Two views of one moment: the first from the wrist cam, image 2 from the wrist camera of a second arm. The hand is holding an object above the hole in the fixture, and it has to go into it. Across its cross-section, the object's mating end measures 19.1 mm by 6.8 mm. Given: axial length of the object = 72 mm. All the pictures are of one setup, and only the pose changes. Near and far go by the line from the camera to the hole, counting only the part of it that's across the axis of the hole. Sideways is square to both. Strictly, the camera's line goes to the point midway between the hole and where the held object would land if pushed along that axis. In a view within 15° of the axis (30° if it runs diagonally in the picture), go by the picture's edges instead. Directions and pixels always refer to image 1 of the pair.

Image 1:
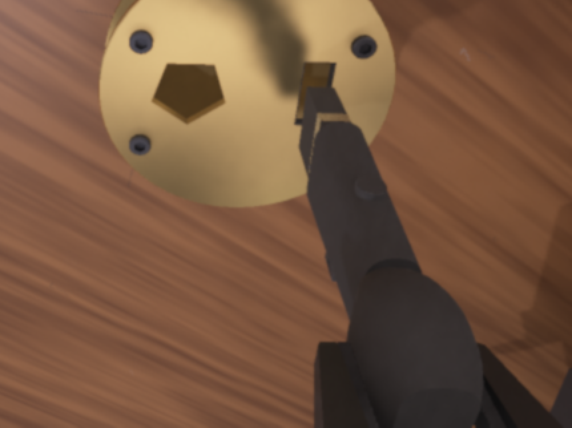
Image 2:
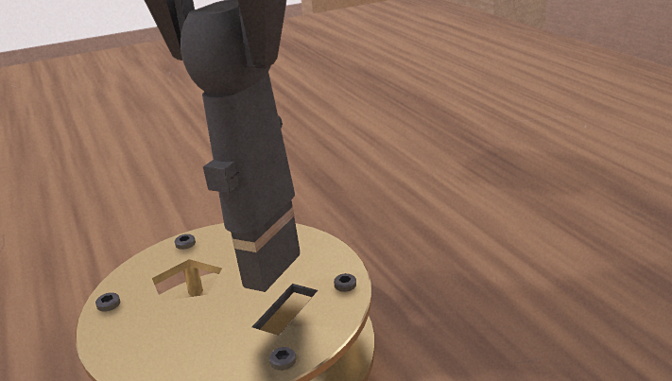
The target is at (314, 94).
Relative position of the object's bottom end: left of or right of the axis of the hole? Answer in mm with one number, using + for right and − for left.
-2.4
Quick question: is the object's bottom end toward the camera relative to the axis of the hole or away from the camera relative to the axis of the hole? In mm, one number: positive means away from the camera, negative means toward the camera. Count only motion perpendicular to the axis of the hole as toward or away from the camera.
-1.9
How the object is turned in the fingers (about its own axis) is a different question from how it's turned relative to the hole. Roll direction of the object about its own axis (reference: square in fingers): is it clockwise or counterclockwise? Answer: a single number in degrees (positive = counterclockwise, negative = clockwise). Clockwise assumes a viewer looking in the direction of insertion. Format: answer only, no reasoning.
0
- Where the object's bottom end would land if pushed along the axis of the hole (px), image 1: (304, 93)

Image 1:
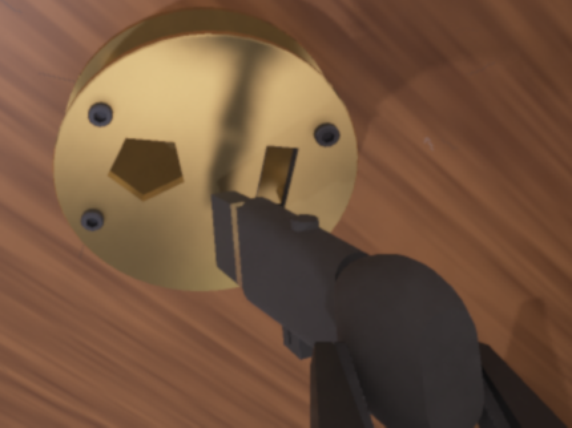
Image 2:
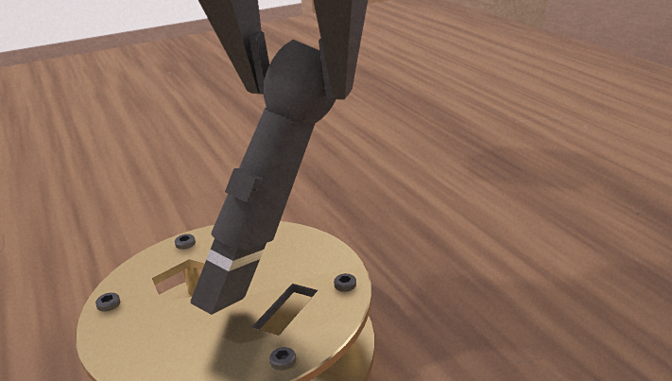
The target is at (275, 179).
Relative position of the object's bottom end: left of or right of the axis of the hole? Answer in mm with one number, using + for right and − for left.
-16.7
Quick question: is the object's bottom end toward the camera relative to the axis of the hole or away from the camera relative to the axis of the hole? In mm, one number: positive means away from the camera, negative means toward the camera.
6.0
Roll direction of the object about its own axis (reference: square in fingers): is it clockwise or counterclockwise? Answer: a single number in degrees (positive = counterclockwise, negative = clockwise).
4
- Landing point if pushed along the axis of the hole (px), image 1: (221, 209)

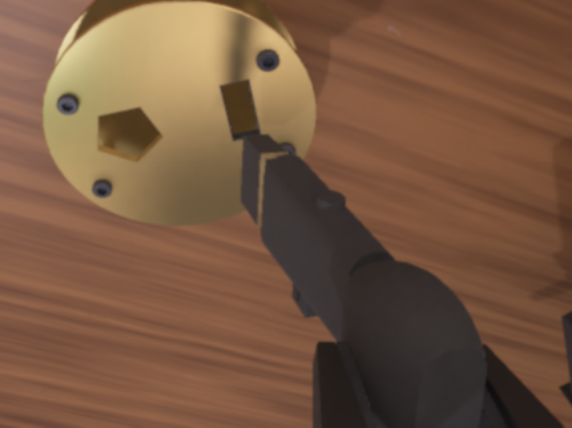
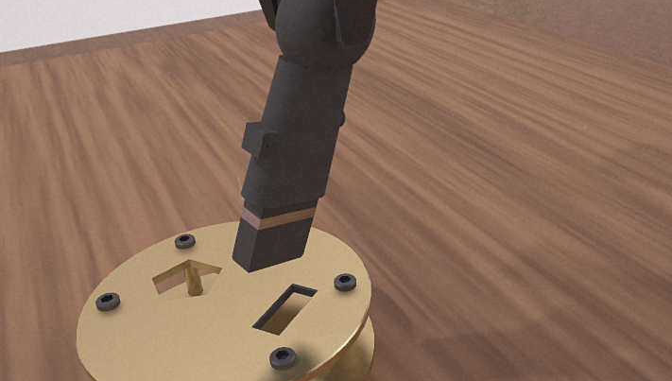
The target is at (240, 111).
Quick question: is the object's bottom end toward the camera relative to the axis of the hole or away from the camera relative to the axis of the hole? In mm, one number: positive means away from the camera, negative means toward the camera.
4.4
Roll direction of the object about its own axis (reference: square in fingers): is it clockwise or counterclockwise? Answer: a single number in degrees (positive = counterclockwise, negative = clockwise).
0
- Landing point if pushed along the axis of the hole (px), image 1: (242, 122)

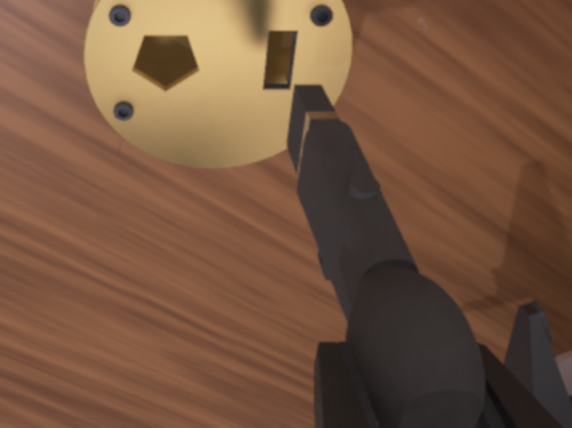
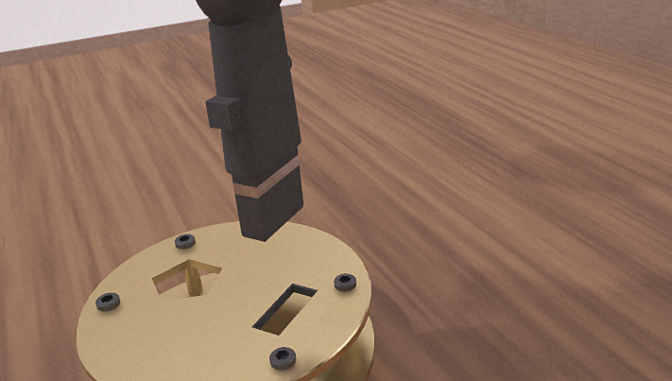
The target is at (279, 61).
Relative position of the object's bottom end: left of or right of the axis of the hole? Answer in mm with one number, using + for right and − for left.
0.0
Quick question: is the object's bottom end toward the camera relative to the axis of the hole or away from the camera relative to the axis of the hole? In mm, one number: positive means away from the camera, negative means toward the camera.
0.0
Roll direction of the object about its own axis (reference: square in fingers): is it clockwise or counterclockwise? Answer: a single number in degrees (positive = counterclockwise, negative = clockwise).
0
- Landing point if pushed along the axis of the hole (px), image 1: (279, 61)

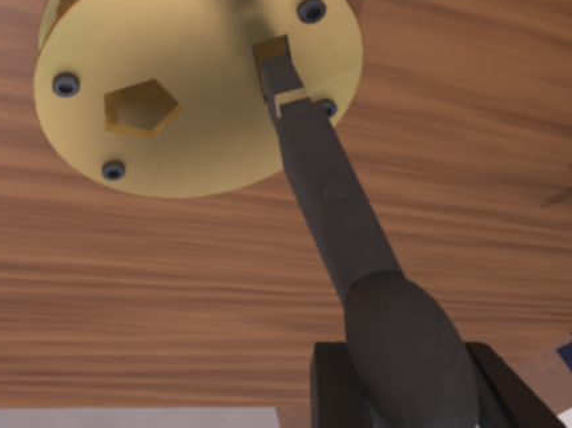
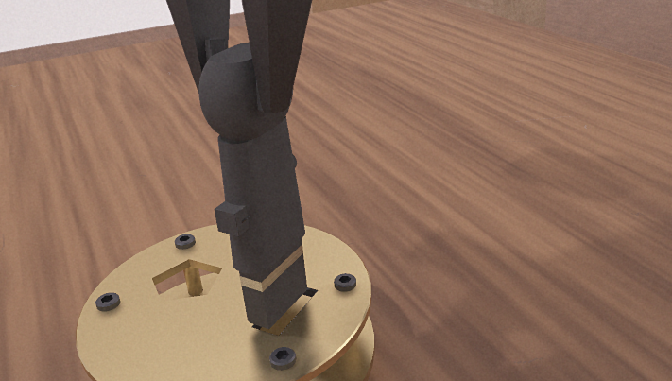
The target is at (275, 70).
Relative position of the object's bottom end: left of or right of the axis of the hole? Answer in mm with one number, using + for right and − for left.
-1.0
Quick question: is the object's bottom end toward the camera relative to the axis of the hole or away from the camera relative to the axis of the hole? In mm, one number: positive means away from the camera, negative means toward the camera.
2.1
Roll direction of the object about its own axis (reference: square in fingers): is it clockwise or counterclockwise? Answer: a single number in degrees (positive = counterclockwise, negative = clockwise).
14
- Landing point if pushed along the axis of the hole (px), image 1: (274, 77)

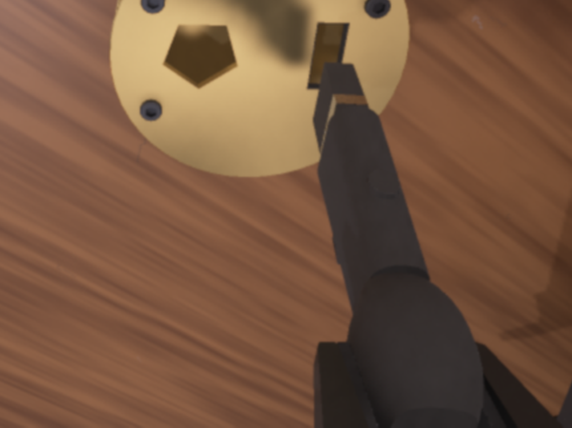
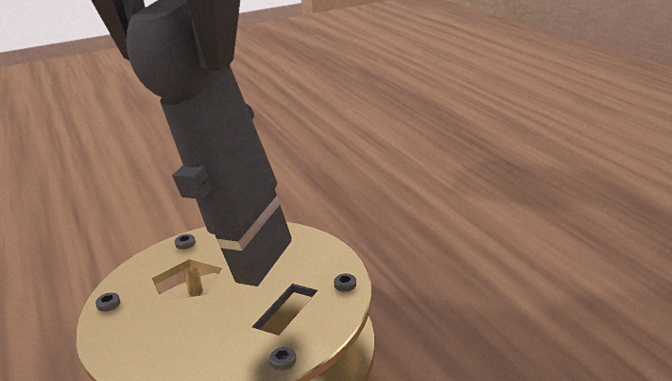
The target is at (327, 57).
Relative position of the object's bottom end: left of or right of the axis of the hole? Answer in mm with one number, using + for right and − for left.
-3.8
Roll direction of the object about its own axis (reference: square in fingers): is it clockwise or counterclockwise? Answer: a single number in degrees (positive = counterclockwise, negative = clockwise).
0
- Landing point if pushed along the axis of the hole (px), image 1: (314, 62)
